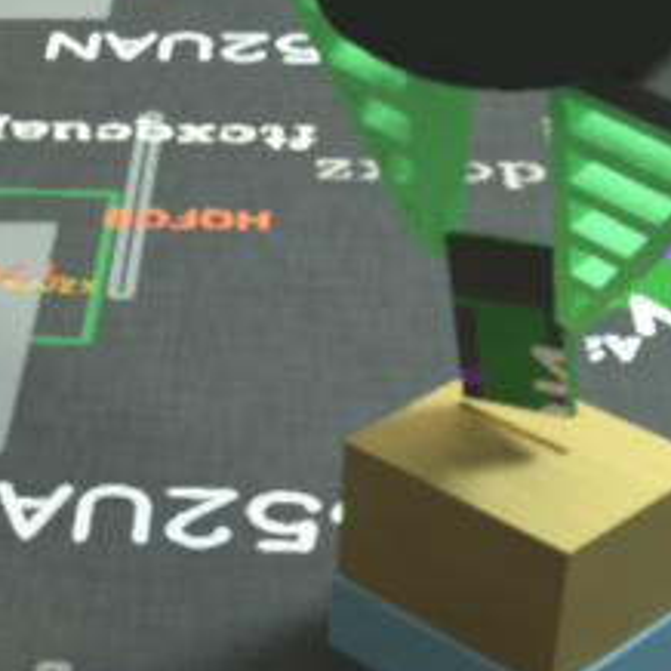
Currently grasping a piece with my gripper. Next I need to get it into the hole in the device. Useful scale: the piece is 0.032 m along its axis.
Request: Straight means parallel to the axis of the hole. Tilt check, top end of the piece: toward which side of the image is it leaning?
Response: Left
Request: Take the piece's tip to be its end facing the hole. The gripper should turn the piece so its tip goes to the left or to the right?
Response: So the tip goes to the left.
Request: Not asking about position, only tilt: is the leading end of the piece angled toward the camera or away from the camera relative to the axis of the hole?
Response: toward
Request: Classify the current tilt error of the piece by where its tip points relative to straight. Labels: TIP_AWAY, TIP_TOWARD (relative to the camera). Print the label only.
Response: TIP_TOWARD
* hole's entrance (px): (512, 427)
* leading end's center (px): (518, 406)
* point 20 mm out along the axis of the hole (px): (522, 329)
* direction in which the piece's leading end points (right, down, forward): [0.19, 0.89, 0.40]
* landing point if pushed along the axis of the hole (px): (516, 425)
